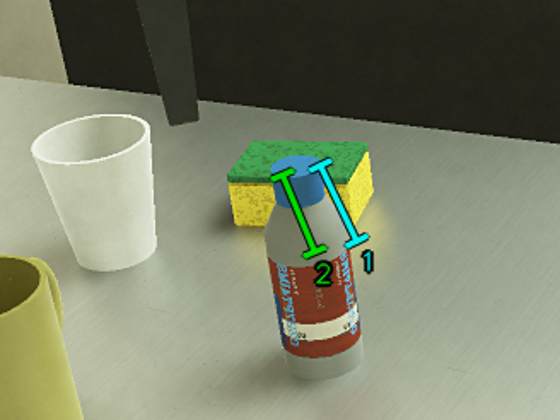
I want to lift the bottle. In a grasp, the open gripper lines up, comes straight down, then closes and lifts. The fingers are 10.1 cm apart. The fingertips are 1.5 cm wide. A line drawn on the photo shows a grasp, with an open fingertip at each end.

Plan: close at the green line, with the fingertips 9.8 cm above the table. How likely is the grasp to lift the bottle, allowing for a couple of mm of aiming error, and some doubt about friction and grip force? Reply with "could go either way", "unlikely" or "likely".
likely
